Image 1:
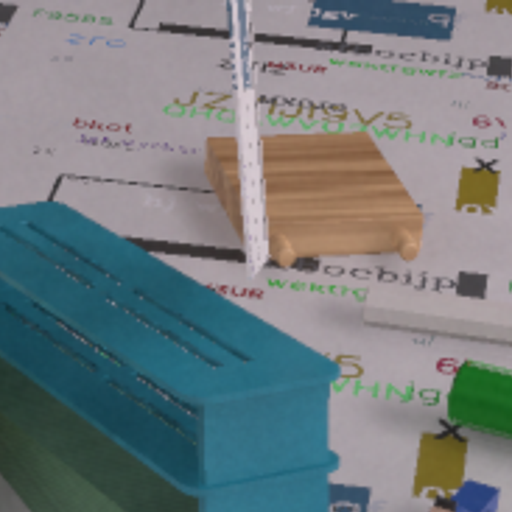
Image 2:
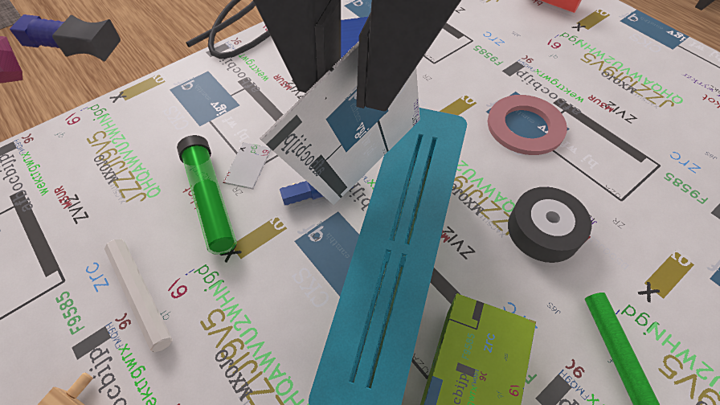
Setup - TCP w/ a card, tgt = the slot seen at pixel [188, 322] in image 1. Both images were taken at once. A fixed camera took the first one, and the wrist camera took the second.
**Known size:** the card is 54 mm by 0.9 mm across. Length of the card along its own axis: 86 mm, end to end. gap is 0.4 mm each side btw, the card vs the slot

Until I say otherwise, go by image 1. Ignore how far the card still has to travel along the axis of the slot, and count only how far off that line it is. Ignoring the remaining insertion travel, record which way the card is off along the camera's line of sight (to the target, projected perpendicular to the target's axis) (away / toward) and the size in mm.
Away, 4.4 mm

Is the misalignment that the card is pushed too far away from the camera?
Yes

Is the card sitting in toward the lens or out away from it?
out

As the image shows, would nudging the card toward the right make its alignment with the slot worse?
Yes

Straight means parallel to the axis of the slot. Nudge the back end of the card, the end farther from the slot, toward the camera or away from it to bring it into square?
Toward the camera

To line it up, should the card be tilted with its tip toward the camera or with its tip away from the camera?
Tilt it 13° with its tip away from the camera.

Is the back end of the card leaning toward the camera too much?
No

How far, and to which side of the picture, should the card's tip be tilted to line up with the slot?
4° to the left
